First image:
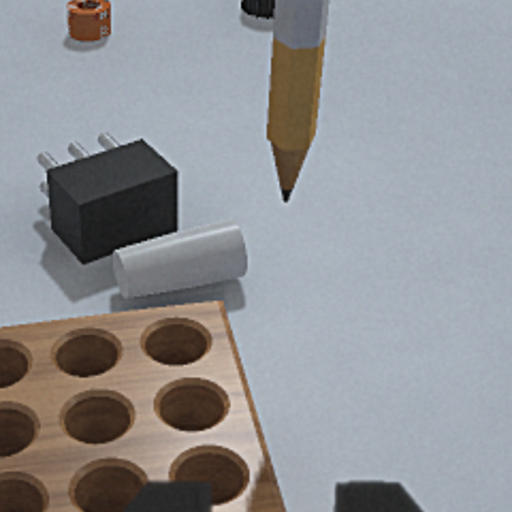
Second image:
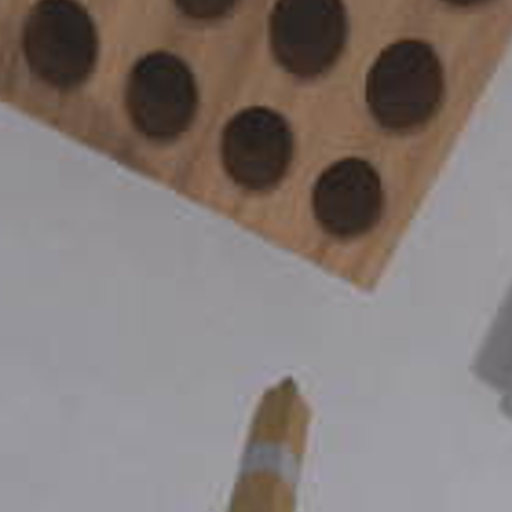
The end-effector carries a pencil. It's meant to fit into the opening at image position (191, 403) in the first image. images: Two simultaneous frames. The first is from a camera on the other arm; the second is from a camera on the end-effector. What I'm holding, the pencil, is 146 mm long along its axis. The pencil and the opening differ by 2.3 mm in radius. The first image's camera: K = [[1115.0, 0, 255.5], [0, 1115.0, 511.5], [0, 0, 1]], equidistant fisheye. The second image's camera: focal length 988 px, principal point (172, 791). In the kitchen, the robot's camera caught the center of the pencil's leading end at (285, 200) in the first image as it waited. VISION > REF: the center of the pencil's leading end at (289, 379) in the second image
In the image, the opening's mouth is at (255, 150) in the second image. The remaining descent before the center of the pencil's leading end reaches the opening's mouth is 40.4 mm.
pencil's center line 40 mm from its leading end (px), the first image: (297, 55)
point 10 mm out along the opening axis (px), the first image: (191, 373)
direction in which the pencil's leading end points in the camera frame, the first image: [-0.04, 0.54, 0.84]
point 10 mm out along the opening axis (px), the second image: (255, 162)
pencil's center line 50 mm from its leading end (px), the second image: (267, 481)
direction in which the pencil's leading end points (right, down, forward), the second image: [0.16, -0.65, 0.74]
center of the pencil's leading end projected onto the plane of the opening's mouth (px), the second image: (288, 307)
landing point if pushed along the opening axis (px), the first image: (275, 332)
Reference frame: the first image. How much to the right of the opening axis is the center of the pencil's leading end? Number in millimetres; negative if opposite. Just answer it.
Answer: 19
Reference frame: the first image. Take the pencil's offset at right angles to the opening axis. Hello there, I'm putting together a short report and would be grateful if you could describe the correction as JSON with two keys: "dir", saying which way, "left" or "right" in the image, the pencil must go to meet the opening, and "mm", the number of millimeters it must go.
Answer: {"dir": "left", "mm": 19}
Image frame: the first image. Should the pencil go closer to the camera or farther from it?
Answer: Closer
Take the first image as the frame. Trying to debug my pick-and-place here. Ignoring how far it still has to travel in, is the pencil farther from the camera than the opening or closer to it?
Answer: Farther
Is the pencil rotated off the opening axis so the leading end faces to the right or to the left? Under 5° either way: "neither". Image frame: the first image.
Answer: neither
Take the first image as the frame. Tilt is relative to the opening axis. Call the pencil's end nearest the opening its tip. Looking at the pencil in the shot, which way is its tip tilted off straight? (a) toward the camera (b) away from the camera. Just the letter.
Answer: b
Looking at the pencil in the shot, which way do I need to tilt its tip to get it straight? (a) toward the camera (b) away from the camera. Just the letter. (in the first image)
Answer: a
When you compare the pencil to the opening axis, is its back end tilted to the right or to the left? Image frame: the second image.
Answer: left
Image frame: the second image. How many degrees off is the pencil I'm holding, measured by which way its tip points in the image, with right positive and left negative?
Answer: 5°
